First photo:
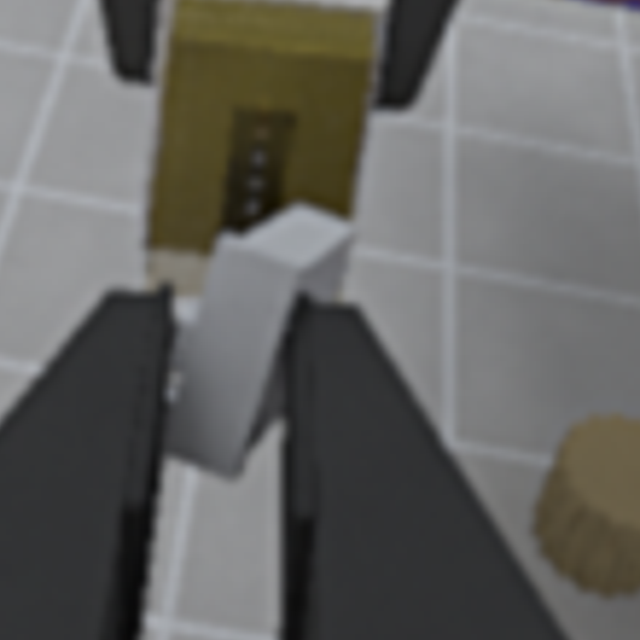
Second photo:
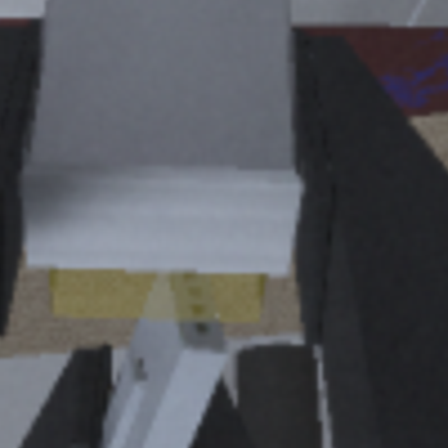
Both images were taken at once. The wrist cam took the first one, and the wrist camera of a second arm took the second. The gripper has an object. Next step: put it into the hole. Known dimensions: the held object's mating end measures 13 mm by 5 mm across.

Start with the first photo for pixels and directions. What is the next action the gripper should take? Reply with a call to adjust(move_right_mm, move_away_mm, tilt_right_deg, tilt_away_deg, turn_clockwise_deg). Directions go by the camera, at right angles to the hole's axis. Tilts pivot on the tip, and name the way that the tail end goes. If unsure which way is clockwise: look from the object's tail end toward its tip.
adjust(-4.2, -0.4, 13, 19, -8)
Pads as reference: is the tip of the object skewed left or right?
right
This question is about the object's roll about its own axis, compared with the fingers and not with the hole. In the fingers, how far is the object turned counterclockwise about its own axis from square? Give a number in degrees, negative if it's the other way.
-13
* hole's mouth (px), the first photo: [256, 178]
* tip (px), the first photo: [305, 294]
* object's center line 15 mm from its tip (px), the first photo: [257, 335]
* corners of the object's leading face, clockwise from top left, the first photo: [299, 205], [359, 226], [311, 383], [251, 361]
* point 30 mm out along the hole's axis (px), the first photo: [248, 363]
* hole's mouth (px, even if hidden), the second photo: [161, 191]
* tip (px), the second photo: [195, 300]
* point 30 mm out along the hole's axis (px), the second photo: [154, 348]
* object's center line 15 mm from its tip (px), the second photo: [154, 403]
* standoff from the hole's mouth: 0.0196 m
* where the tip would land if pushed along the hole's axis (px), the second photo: [204, 193]
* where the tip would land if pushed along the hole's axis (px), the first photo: [302, 182]
